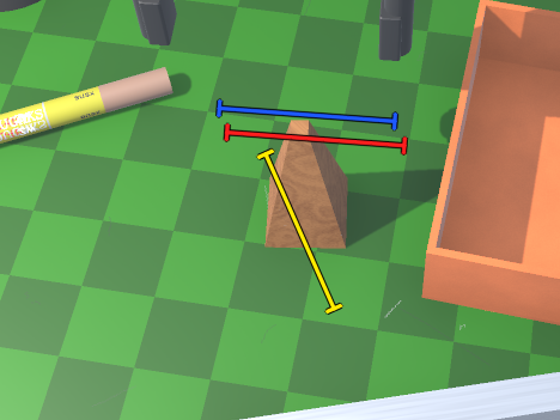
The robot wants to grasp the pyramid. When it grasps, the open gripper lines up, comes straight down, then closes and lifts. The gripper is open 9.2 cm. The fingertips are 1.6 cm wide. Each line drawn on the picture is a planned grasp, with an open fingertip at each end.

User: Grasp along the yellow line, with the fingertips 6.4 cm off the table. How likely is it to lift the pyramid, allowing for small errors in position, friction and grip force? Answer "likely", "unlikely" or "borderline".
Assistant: unlikely
